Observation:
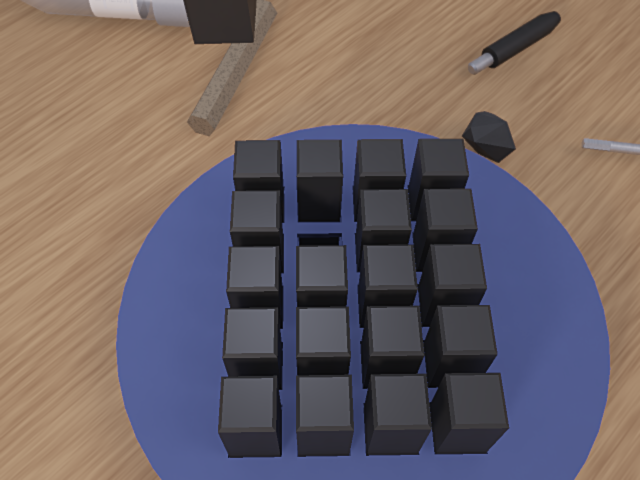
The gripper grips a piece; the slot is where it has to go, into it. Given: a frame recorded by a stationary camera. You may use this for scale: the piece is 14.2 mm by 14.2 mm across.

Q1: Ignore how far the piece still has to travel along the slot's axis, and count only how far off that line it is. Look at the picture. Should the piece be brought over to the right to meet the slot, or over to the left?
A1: right

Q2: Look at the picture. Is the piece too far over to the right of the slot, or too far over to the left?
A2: left

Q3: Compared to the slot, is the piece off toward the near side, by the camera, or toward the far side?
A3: Toward the far side, 22.6 mm.
